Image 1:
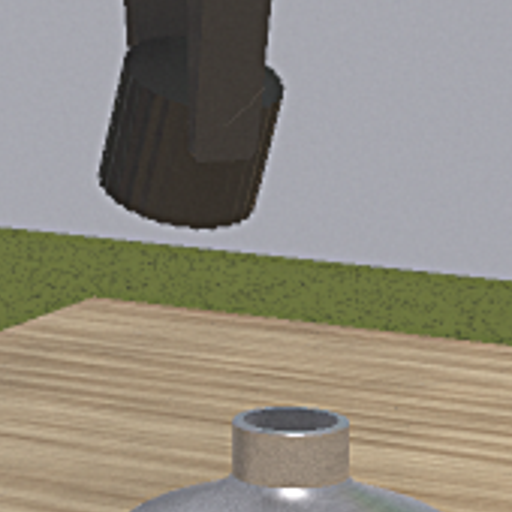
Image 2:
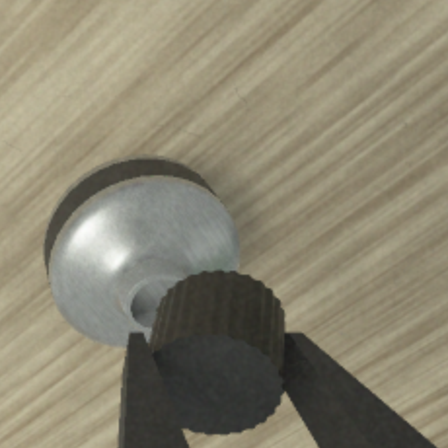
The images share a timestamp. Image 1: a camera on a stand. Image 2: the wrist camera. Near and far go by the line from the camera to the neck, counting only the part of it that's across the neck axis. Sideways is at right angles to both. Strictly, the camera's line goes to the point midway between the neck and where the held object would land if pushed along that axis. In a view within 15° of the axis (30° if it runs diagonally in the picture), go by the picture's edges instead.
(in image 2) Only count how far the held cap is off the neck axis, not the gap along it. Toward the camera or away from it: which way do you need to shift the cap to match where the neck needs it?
Away

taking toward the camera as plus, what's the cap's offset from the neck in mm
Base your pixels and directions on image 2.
+17.6 mm

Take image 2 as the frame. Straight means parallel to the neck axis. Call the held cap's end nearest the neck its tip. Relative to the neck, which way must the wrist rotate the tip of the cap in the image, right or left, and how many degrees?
Left, 20 degrees

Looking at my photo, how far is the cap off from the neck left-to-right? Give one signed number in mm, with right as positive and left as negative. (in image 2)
+10.9 mm

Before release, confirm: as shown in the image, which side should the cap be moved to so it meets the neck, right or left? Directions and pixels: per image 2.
Left

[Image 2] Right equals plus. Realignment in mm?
-10.9 mm
